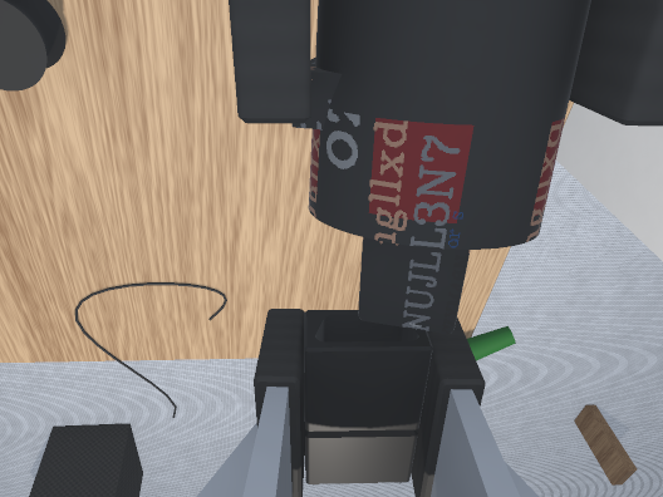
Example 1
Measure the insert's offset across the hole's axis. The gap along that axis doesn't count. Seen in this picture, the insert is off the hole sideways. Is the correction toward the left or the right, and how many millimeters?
Toward the left, 5.4 mm
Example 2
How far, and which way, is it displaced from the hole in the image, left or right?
5.4 mm right
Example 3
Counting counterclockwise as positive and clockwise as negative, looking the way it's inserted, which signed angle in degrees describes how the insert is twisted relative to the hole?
-16°
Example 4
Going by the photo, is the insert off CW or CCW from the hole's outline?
It's off 16° CW.
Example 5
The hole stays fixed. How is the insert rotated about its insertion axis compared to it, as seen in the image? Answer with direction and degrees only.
clockwise 16 degrees
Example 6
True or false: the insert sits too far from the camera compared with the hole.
False
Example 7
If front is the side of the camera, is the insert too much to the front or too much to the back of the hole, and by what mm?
Too much to the front, 0.6 mm.
